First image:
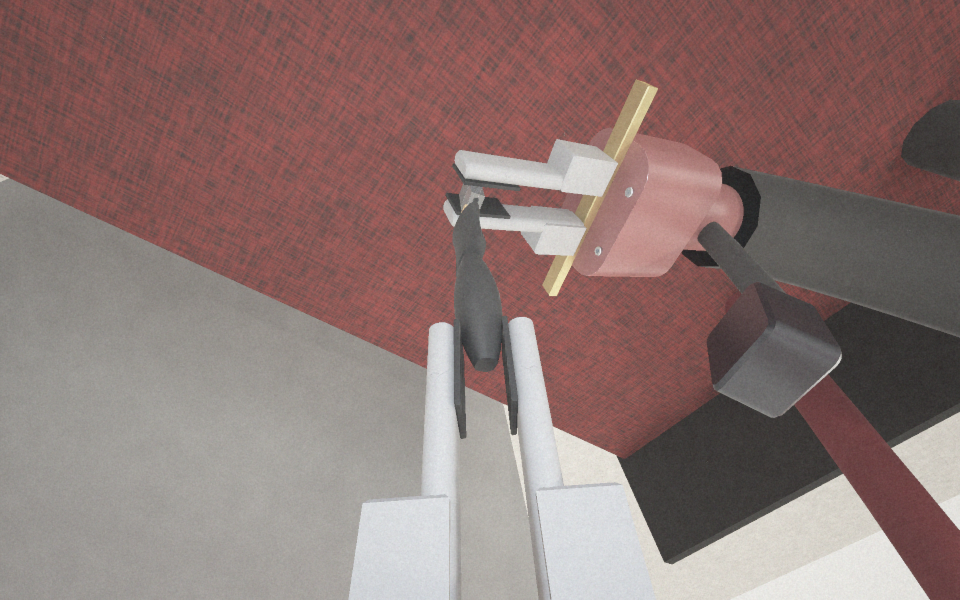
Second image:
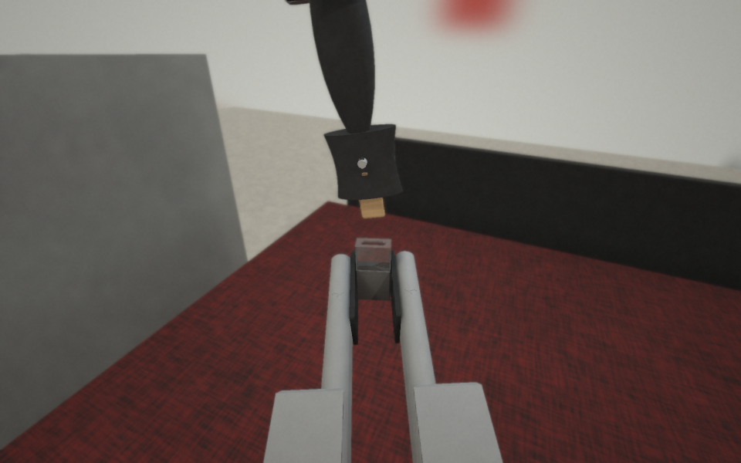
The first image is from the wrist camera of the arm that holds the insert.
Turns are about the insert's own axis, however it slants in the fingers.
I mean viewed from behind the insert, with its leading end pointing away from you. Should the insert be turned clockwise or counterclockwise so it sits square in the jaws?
Counterclockwise
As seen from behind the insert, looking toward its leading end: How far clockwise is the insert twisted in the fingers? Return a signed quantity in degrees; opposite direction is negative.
25
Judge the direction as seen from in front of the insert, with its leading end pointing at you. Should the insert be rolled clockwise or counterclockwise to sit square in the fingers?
Clockwise
